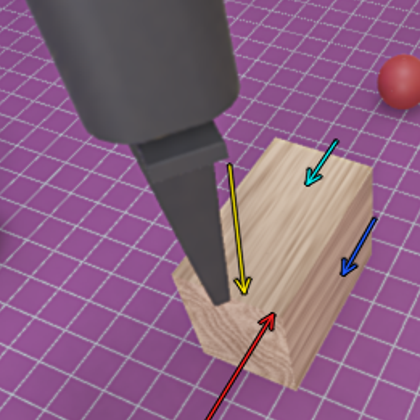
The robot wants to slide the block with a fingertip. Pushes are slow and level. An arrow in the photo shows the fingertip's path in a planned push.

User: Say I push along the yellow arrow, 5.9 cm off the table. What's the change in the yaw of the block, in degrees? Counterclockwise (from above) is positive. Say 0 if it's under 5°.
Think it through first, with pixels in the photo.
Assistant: The push goes from (229, 165) to (244, 292).
In the photo, it goes mostly down.
The center of mass is at (285, 262). Projected to the push's height, it's at (282, 241).
The push's line passes left of the center of mass.
Pushing down, left of the center of mass, turns it counterclockwise.
Answer: 24
